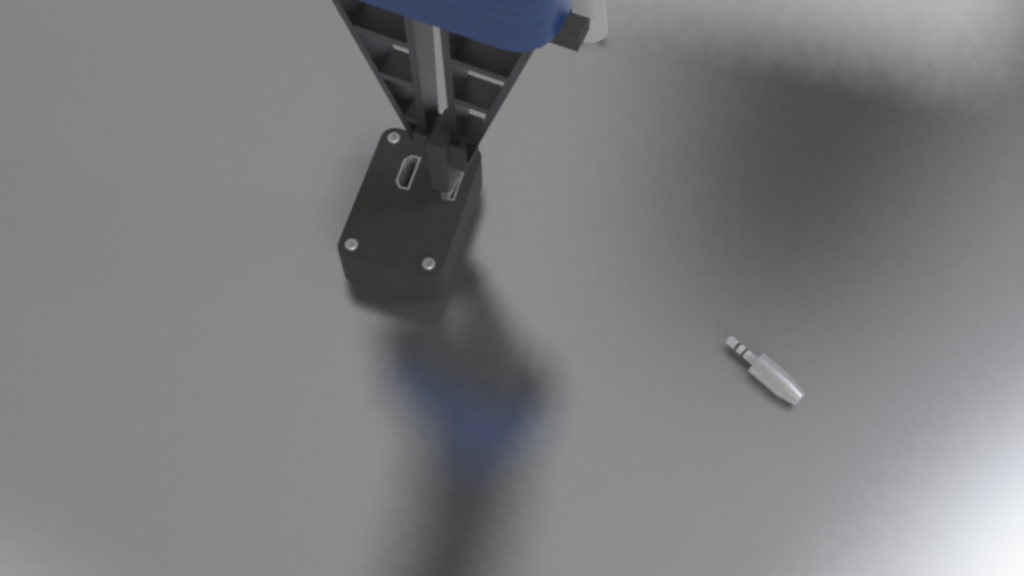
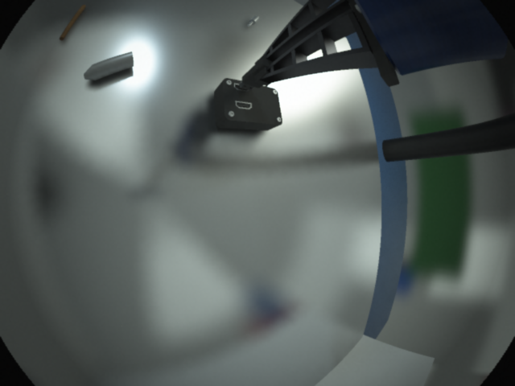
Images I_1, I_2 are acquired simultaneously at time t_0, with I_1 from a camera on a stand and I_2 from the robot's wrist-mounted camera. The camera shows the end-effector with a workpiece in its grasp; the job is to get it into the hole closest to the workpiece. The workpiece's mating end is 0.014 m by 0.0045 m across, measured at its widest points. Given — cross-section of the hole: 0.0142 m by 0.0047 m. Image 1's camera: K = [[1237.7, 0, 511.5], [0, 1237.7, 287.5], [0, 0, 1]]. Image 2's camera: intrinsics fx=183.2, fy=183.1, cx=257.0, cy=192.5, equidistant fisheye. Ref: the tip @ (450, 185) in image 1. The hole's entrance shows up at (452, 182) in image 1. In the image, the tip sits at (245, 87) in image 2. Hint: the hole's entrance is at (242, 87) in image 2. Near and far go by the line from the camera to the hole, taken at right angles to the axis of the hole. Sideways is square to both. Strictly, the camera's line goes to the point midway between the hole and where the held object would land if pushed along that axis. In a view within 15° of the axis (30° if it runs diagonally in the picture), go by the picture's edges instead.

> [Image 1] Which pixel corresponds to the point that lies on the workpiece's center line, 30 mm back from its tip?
(446, 142)
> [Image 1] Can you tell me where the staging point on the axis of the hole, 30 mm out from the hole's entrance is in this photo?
(448, 138)
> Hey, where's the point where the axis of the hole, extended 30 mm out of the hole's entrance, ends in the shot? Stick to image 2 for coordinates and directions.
(261, 70)
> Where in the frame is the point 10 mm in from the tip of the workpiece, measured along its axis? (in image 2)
(251, 82)
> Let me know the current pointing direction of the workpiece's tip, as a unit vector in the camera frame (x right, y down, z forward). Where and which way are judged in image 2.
[-0.55, 0.00, 0.83]
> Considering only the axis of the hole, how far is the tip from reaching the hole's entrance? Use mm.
1.7 mm
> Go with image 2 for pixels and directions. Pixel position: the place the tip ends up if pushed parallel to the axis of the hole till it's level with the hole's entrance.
(244, 87)
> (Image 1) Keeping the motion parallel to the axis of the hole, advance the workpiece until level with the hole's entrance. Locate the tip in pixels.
(450, 188)
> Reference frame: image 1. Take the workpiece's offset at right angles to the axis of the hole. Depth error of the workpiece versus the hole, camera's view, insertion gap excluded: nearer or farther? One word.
nearer
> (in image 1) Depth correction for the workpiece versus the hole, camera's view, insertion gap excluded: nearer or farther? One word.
farther
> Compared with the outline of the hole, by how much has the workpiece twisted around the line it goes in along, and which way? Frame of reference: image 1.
Clockwise, 7°.
